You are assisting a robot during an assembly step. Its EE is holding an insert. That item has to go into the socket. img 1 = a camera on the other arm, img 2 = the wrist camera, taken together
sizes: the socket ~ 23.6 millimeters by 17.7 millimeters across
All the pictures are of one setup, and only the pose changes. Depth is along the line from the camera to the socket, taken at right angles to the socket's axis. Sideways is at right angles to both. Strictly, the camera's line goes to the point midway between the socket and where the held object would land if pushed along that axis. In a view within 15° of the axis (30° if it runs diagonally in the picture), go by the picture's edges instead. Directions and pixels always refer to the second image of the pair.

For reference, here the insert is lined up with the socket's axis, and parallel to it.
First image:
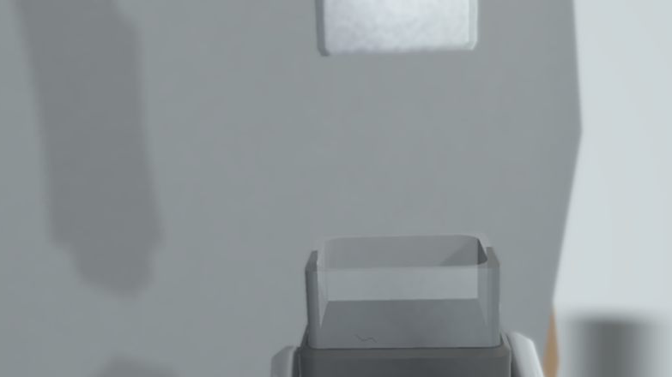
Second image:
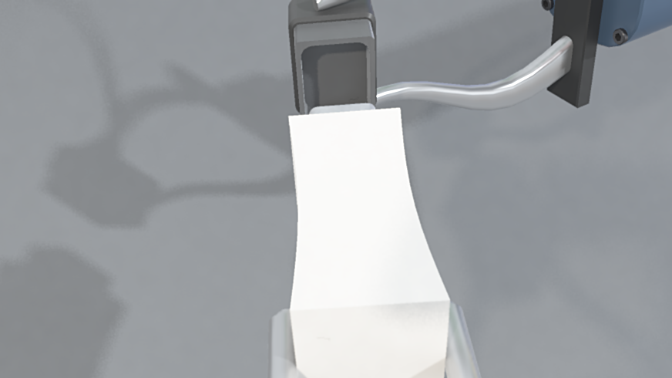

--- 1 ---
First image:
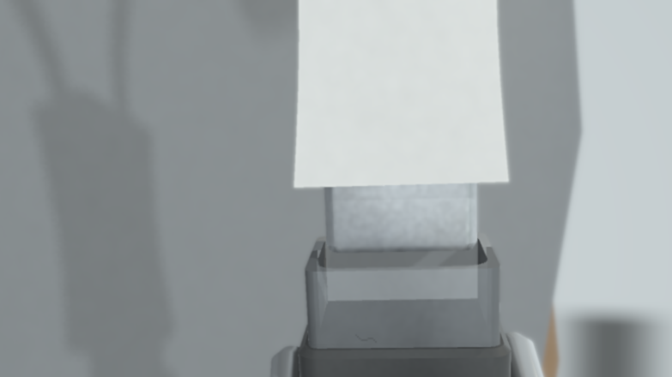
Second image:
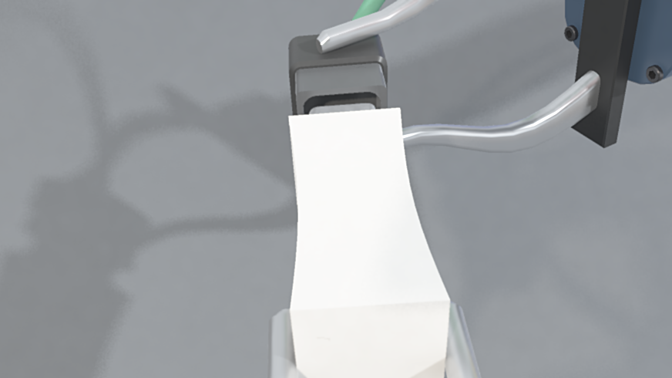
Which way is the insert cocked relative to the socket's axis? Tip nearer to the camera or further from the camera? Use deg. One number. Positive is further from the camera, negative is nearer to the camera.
0

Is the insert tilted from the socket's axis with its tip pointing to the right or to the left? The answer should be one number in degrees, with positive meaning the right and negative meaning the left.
0

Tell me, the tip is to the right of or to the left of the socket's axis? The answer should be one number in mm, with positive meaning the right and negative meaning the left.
-0.1

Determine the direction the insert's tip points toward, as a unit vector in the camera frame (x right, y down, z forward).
[-0.01, -0.62, 0.79]

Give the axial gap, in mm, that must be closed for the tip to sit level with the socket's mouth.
1.6 mm

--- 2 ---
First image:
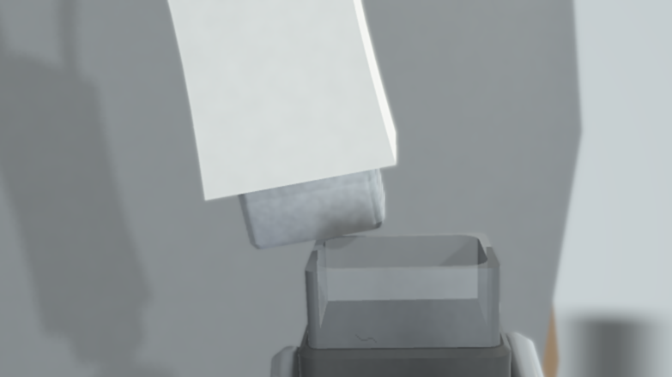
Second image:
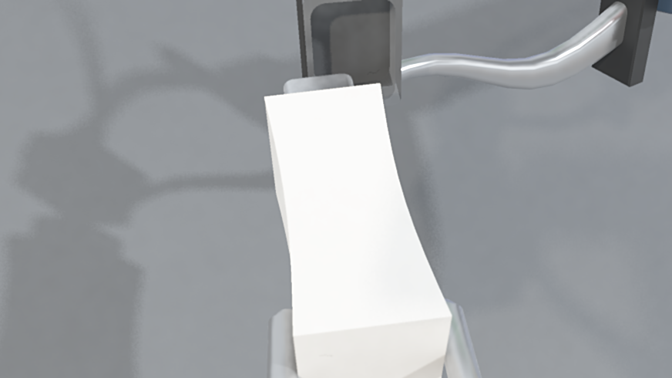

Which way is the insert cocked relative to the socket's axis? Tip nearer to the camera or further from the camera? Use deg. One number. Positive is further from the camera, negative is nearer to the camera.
-9

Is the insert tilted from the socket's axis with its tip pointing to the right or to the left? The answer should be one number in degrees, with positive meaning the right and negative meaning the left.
-4

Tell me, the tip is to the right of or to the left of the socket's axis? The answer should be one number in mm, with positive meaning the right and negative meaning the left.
-9.2

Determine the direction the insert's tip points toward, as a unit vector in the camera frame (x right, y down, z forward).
[-0.11, -0.73, 0.68]

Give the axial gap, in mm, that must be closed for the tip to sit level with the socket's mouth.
2.1 mm

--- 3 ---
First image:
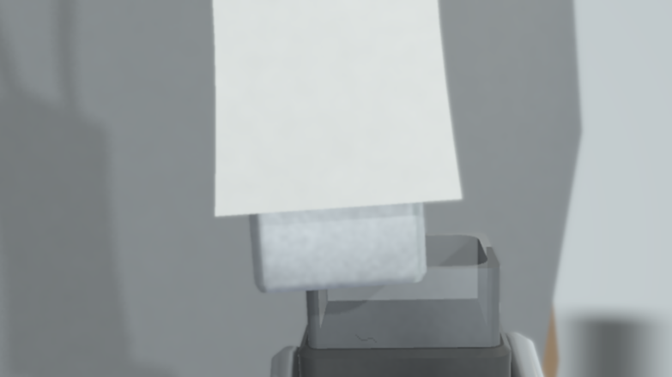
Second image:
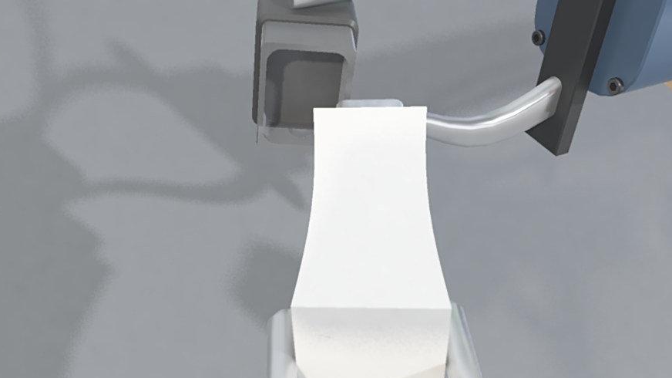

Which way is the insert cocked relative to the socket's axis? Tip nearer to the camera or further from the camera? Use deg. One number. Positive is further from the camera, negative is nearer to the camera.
0

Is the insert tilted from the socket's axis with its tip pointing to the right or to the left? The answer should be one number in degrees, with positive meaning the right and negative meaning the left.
5

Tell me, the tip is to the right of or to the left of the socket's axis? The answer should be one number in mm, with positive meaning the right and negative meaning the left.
13.8

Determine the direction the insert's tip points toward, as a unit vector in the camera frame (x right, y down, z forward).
[0.08, -0.64, 0.77]

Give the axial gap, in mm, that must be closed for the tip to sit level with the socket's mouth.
0.9 mm

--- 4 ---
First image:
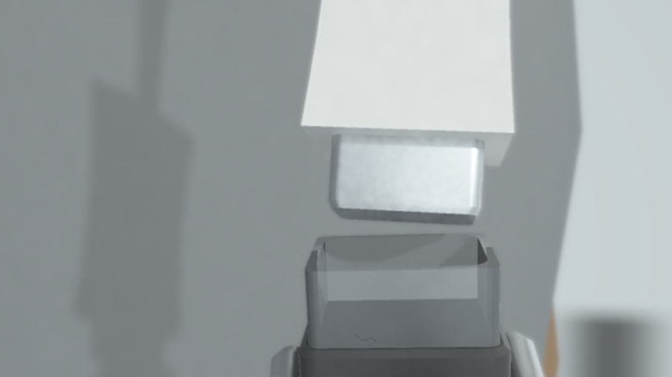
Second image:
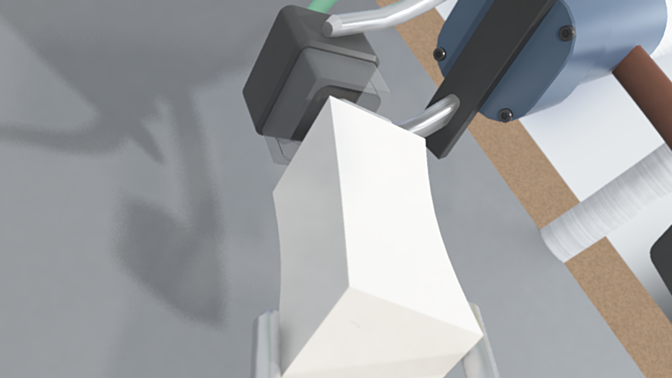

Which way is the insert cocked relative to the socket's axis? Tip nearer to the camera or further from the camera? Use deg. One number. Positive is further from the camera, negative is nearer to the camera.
17

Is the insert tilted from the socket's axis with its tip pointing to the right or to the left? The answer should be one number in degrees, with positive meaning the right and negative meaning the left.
10

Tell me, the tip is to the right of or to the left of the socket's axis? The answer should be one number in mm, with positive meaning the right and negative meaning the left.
1.3

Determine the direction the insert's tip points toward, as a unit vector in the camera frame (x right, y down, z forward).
[-0.01, -0.62, 0.79]

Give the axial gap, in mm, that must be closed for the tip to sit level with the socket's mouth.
5.2 mm

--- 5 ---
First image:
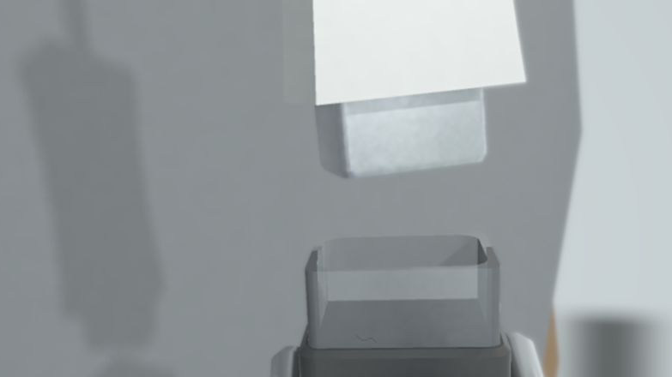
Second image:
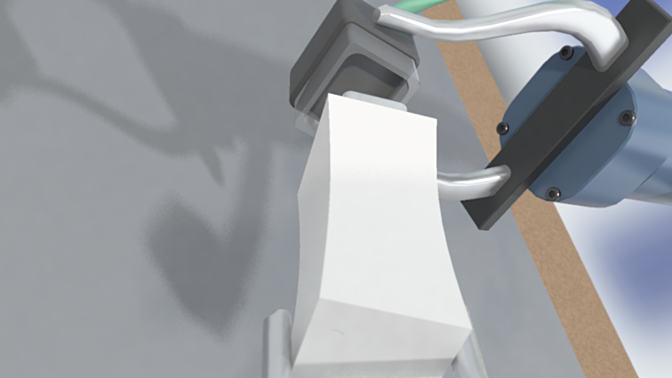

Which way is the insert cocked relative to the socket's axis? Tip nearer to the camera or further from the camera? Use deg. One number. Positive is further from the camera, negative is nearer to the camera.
-2

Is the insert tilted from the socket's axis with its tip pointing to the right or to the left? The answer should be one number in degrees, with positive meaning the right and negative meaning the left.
3

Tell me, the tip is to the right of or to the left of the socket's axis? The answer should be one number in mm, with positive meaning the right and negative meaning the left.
0.8

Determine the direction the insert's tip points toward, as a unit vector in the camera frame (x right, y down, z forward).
[0.06, -0.65, 0.75]

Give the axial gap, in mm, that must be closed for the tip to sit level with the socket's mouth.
12.6 mm
